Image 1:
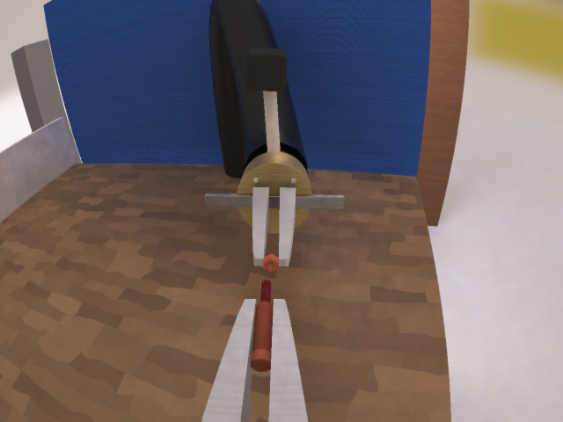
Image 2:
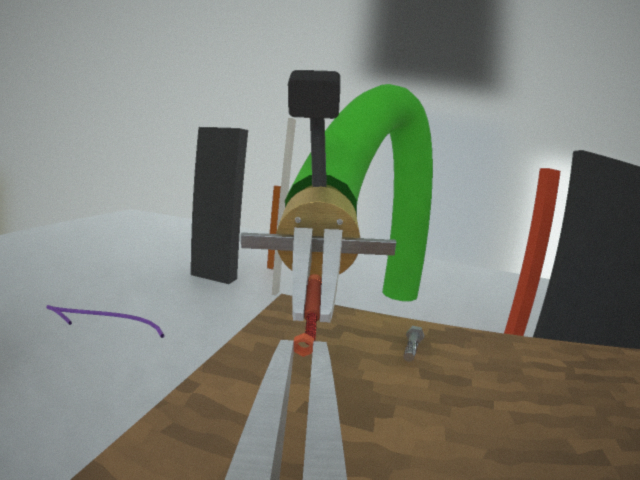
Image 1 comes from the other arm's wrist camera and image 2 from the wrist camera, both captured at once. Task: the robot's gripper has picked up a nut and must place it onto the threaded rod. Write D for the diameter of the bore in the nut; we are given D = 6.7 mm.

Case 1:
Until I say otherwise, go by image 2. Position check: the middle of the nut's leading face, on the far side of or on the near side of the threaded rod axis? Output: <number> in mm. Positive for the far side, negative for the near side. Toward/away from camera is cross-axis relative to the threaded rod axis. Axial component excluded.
-6.9

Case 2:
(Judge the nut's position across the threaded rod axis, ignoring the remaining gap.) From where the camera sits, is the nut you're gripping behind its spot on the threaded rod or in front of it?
In front
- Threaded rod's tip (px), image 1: (266, 283)
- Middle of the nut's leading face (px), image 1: (270, 265)
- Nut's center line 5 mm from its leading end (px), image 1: (271, 260)
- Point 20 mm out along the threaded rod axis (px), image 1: (267, 265)
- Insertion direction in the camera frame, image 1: [0.00, 0.39, -0.92]
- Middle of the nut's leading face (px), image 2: (304, 342)
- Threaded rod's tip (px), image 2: (309, 341)
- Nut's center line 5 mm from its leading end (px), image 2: (303, 347)
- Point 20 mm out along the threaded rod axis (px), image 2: (307, 367)
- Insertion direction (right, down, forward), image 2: [0.03, -0.40, 0.92]
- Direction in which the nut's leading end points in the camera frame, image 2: [0.08, -0.27, 0.96]
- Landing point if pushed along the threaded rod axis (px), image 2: (305, 330)
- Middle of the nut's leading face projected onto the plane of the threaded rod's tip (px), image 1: (270, 274)
